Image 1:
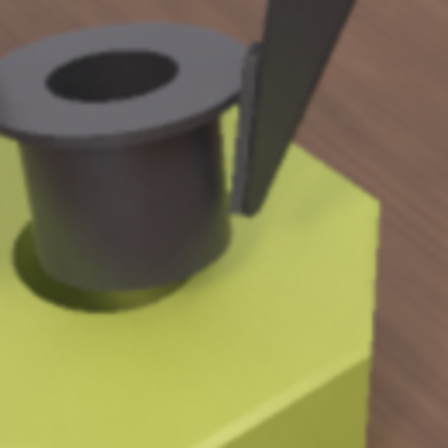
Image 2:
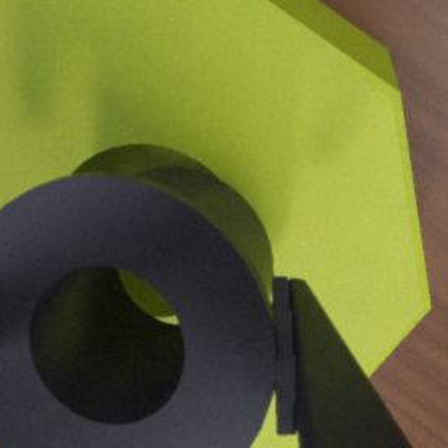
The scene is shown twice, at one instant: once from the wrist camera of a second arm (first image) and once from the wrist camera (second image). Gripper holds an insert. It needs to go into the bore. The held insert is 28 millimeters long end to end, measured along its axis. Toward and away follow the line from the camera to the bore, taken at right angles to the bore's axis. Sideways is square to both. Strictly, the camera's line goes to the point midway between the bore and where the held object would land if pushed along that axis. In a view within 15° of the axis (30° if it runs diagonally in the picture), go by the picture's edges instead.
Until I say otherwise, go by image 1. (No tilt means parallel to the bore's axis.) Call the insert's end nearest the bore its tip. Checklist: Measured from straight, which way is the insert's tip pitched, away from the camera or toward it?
The tip is pitched 12° toward the camera.

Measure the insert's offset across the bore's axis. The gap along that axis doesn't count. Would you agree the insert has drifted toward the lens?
Yes

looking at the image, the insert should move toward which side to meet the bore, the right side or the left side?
the left side

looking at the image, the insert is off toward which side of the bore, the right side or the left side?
the right side

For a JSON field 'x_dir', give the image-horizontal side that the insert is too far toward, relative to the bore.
right

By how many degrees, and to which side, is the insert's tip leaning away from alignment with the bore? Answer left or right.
3 degrees, right
